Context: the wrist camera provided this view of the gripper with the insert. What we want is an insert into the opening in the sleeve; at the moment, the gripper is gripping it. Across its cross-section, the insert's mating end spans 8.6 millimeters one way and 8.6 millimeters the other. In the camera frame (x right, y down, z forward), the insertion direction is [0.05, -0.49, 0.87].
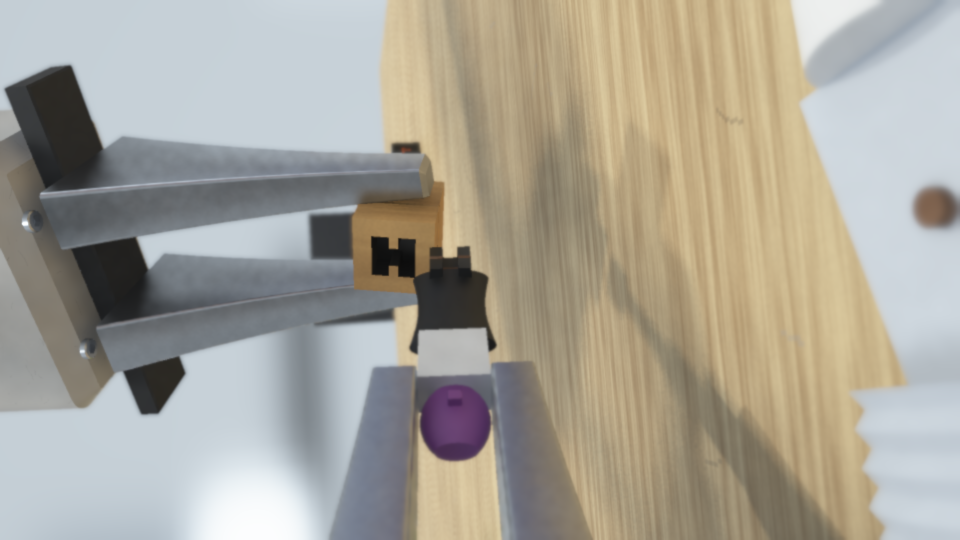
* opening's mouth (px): (393,257)
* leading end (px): (450,263)
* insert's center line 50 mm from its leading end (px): (454,405)
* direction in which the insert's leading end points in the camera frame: [-0.05, -0.46, 0.88]
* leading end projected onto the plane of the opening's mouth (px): (451,258)
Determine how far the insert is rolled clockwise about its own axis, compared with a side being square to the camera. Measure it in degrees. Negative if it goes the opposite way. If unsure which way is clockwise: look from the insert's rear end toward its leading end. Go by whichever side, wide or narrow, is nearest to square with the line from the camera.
0
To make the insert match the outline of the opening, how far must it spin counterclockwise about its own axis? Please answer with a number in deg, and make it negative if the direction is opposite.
-4
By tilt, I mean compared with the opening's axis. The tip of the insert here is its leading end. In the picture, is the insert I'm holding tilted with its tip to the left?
Yes
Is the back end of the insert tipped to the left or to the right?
right
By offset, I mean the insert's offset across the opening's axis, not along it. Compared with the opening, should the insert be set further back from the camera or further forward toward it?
Further back
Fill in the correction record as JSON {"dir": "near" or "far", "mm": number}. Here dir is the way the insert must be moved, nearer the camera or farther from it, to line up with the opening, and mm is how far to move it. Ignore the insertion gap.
{"dir": "far", "mm": 3.2}
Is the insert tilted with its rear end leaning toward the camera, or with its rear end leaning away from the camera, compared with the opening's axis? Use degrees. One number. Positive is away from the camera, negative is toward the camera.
-3
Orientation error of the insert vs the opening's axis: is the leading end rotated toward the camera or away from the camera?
away
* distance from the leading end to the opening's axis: 12.9 mm
